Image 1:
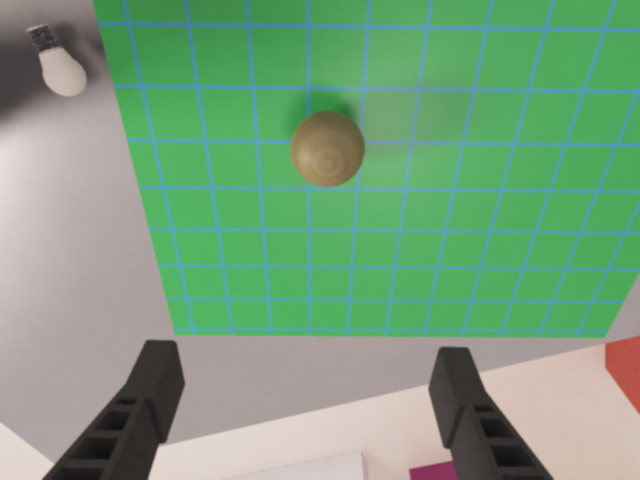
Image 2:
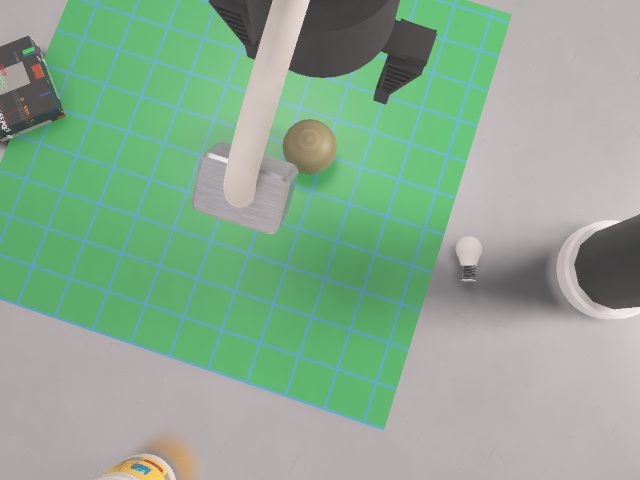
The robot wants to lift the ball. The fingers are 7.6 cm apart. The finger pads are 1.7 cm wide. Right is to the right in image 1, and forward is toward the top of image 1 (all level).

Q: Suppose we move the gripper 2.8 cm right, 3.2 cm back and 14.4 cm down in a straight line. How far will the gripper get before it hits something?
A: All the way
